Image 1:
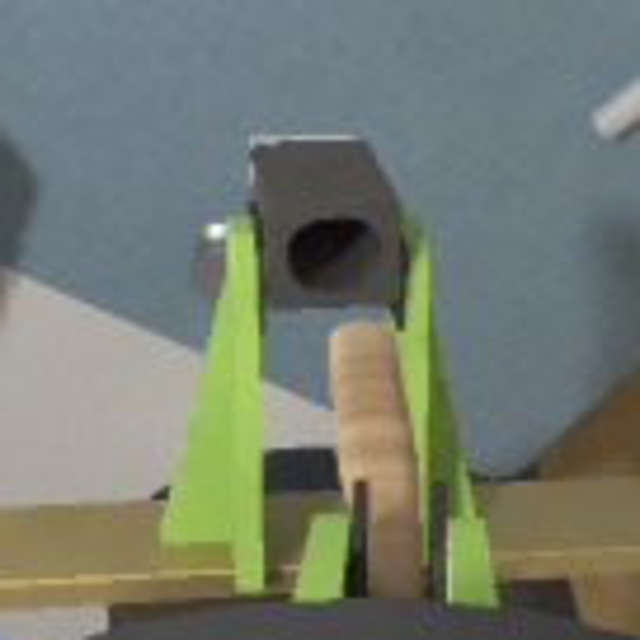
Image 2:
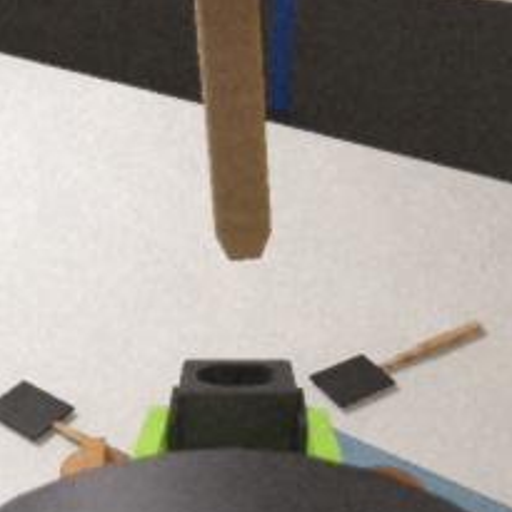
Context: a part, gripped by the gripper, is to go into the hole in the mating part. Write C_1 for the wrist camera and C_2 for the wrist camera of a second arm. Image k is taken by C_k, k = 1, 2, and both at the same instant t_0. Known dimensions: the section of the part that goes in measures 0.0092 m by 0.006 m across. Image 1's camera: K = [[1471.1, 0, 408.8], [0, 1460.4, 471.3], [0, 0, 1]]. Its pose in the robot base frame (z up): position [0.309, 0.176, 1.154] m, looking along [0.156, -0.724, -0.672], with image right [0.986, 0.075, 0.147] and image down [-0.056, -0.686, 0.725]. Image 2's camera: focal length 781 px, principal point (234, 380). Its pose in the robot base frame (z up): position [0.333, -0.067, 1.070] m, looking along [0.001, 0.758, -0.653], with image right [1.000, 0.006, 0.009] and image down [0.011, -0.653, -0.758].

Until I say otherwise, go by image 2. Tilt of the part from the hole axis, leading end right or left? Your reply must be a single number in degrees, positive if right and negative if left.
4.6
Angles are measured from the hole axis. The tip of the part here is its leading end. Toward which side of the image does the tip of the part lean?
Right
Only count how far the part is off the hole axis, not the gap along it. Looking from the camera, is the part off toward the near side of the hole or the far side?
Near side
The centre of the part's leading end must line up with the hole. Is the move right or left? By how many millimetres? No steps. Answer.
left, 1 mm
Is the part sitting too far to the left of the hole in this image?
No
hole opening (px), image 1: (335, 255)
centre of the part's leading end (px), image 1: (360, 333)
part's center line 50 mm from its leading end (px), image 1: (384, 501)
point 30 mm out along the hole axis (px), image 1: (361, 327)
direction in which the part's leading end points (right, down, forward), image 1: [-0.08, -0.45, 0.89]
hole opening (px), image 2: (237, 374)
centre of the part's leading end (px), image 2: (244, 257)
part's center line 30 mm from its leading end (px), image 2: (230, 59)
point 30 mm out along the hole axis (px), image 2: (238, 202)
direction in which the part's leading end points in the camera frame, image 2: [0.07, 0.93, 0.35]
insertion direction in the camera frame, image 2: [-0.01, 0.94, 0.35]
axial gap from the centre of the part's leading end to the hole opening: 22 mm
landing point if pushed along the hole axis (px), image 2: (243, 382)
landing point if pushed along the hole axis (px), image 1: (341, 281)
